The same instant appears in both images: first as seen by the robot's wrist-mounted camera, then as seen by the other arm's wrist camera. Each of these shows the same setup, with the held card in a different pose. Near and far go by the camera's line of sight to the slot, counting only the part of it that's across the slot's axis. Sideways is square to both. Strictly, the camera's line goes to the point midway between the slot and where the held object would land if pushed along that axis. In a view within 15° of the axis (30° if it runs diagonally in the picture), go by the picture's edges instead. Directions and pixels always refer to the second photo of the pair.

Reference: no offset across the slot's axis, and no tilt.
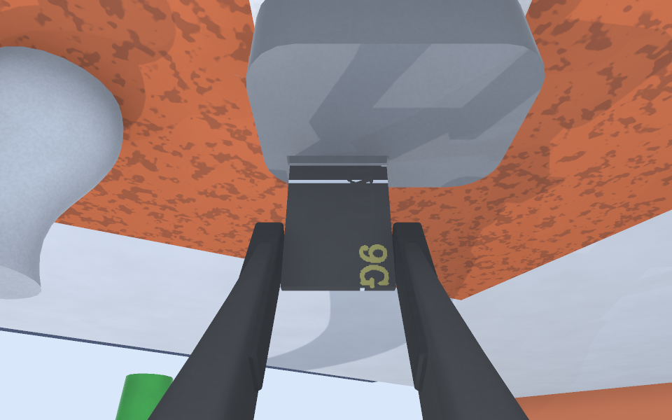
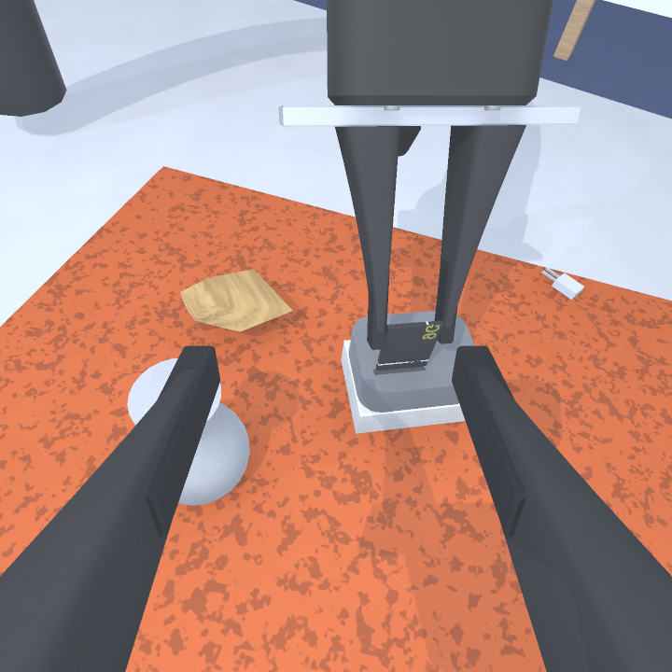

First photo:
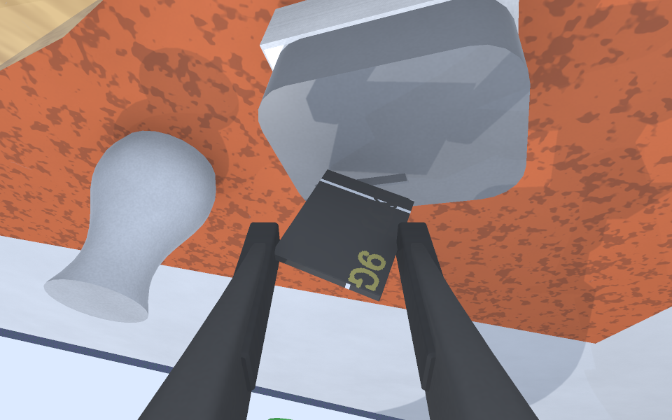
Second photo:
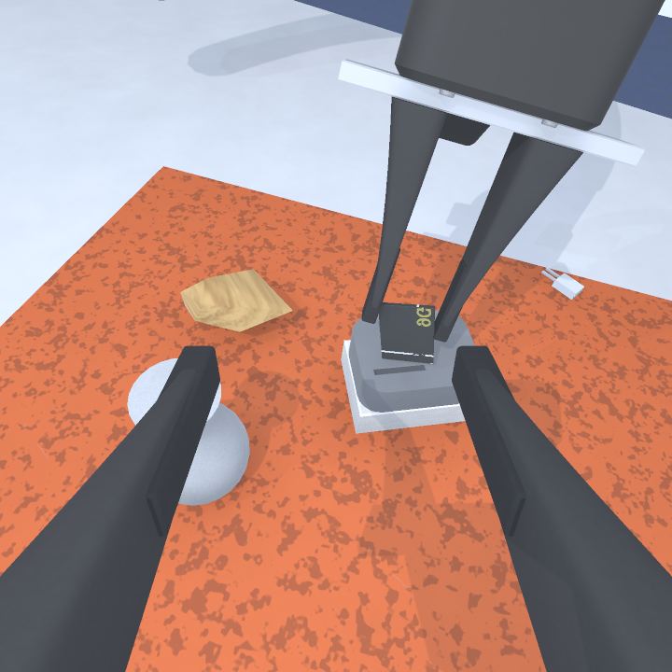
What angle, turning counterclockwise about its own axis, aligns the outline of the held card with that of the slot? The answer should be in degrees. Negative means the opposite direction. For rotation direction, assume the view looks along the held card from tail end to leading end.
25
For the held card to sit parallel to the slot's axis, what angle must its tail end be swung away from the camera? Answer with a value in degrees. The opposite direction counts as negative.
-9
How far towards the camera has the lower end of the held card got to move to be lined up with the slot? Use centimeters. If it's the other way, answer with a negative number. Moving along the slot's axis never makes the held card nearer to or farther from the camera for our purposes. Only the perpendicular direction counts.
0.38
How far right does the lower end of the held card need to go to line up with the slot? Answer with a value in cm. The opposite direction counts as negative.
-0.18
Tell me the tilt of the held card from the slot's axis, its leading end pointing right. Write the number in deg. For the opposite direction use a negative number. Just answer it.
15
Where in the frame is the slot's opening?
(400, 369)
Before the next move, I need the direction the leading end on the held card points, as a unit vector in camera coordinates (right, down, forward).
[0.12, 0.77, 0.63]

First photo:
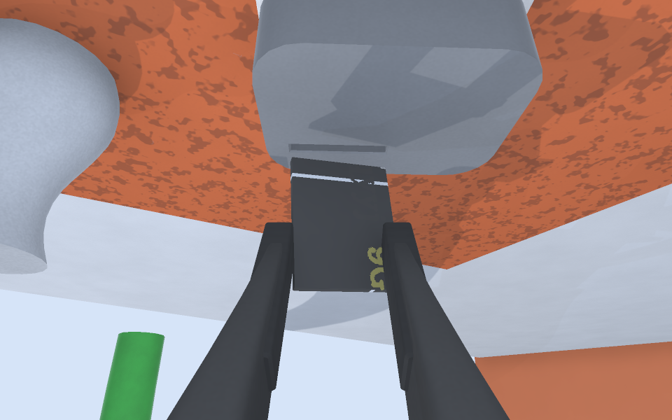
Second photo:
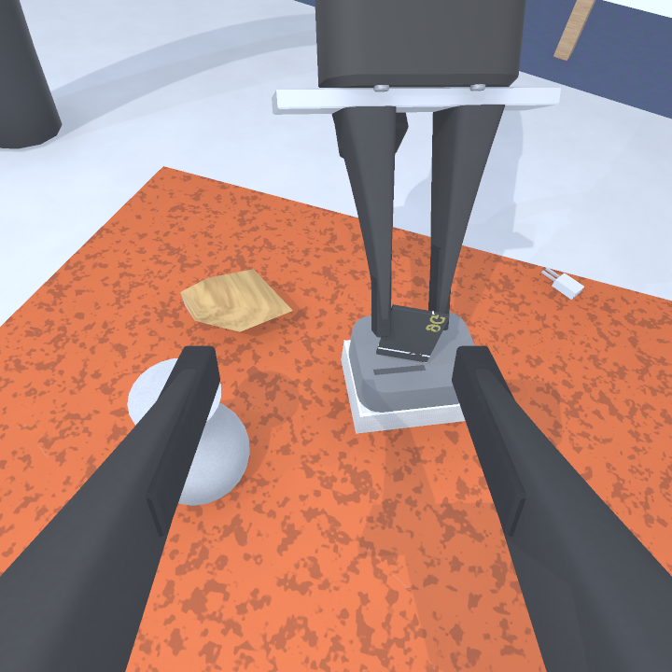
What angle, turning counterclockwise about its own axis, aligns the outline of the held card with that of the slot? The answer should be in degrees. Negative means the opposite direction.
15
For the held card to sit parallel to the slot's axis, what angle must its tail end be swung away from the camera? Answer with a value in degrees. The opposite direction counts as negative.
-3
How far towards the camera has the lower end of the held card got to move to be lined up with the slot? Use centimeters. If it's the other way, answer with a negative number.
0.24
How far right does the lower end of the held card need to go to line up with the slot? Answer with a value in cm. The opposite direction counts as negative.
0.13
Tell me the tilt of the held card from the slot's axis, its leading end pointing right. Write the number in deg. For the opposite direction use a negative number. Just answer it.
-3
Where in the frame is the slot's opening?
(400, 369)
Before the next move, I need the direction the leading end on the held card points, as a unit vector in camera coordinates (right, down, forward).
[-0.14, 0.63, 0.76]

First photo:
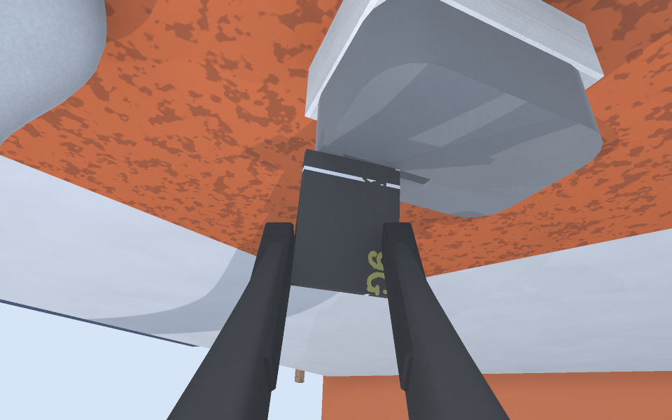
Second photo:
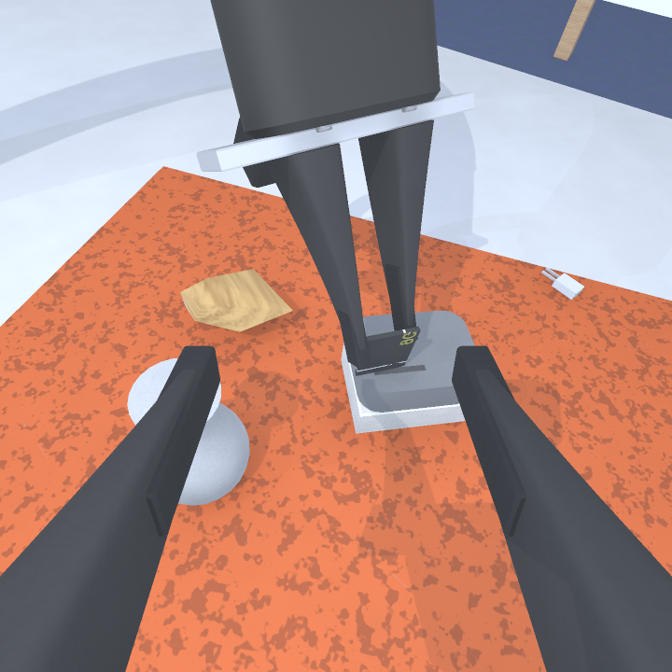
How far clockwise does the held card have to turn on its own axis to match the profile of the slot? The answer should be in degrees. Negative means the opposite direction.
7
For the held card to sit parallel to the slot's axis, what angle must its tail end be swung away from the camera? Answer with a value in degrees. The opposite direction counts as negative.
5
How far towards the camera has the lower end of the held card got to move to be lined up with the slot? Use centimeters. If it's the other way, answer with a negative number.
-0.39
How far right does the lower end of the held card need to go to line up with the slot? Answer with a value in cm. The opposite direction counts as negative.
0.91
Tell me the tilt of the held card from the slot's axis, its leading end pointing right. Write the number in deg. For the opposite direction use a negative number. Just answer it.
-2
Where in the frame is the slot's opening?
(400, 369)
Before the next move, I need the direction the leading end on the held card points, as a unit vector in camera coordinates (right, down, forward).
[-0.09, 0.52, 0.85]

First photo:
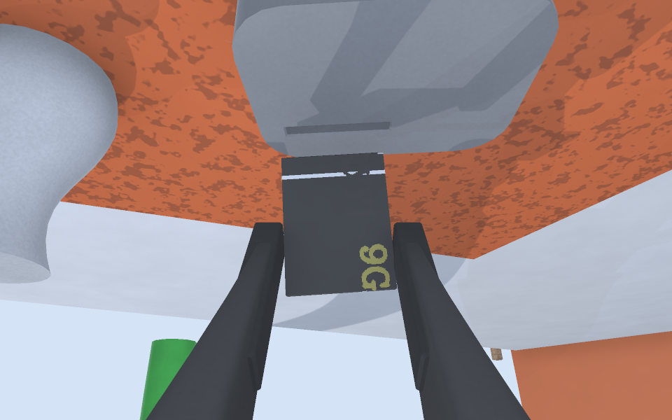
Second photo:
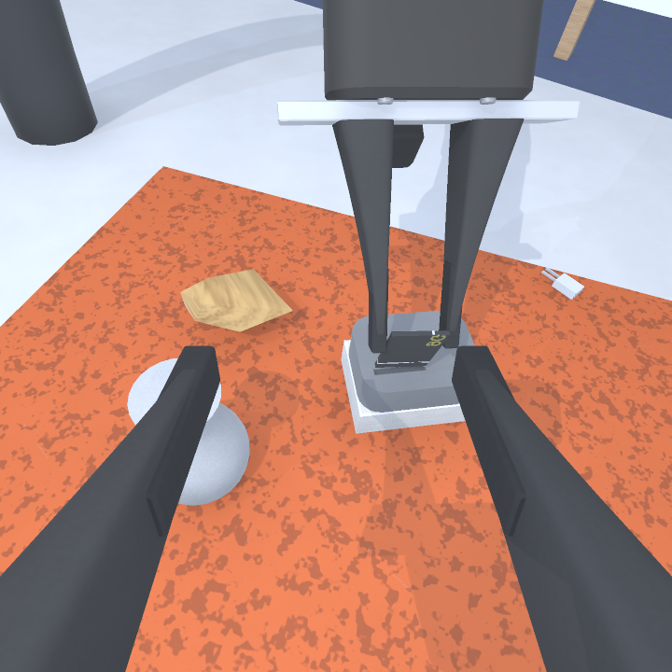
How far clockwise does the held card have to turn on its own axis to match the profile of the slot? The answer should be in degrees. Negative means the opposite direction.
-3
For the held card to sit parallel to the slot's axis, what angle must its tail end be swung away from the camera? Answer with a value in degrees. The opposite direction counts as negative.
8
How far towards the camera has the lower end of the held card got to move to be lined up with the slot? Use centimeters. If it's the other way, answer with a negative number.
-0.23
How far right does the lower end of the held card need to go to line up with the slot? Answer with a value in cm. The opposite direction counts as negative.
0.05
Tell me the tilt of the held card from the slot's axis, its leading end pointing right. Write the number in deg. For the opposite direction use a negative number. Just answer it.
-7
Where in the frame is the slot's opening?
(400, 369)
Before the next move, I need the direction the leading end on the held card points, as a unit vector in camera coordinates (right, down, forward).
[-0.14, 0.45, 0.88]

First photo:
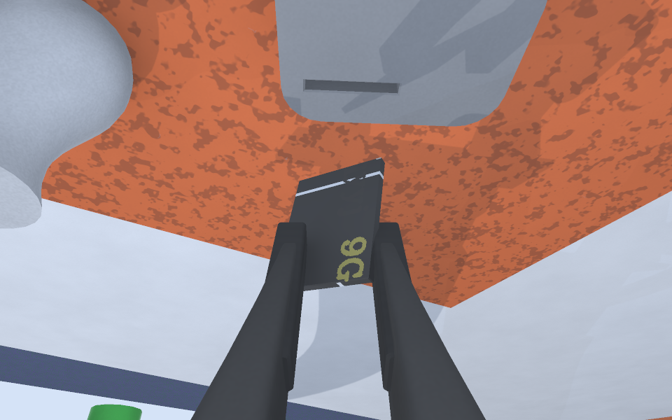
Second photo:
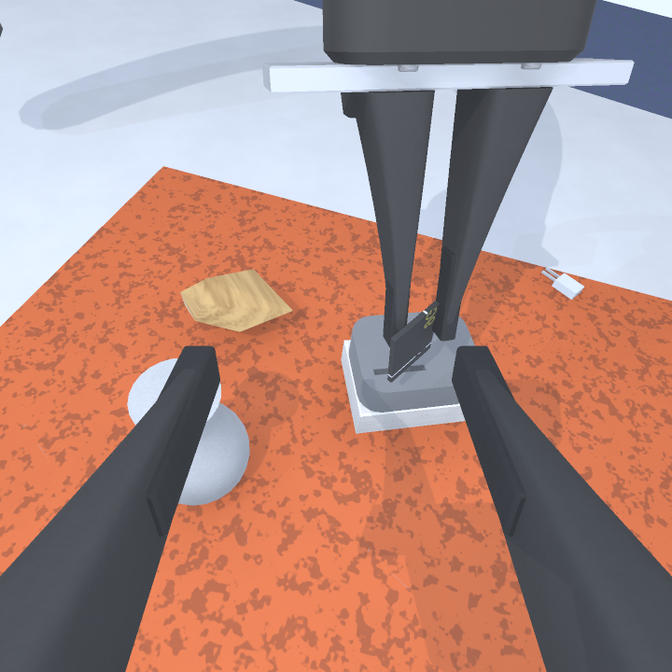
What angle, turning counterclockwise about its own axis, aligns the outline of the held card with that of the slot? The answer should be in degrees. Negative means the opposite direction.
-33
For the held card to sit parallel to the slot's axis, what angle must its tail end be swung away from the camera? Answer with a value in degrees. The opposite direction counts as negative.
6
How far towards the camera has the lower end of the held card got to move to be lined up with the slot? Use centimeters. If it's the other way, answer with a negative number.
-1.04
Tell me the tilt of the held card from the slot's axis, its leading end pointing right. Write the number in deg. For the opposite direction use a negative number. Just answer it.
6
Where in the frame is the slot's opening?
(400, 369)
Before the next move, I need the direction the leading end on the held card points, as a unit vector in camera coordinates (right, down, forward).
[0.05, 0.55, 0.83]
